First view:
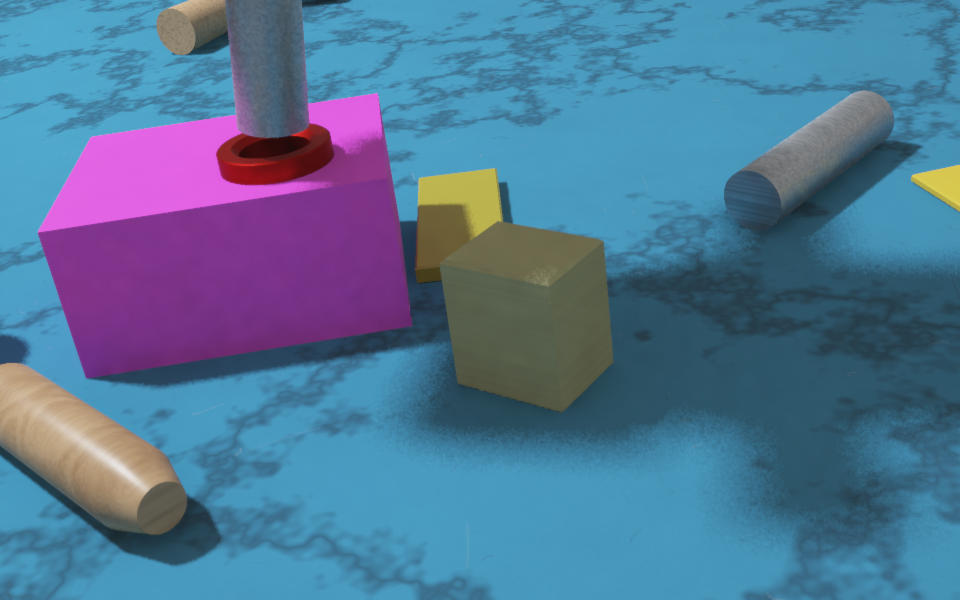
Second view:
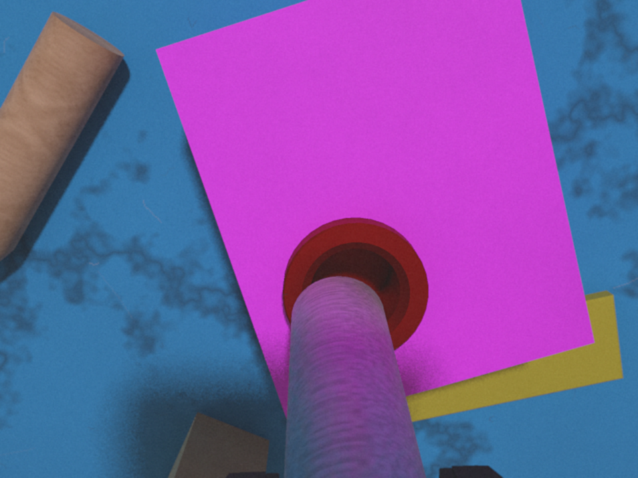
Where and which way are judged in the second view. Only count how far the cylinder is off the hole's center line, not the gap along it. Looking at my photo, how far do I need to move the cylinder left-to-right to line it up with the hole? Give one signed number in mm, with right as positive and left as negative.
+4.3 mm
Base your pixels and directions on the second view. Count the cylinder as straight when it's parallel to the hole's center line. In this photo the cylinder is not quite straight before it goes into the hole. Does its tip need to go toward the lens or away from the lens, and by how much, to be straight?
Away from the lens, 7.6°
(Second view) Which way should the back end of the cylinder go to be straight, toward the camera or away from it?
Toward the camera, by 7.6°.
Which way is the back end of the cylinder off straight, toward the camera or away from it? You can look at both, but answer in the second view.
Away from the camera, by 7.6°.
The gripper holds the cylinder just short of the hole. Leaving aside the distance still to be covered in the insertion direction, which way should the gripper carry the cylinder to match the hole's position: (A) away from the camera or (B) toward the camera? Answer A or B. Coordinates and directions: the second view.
B
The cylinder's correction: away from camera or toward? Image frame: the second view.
Toward the camera.
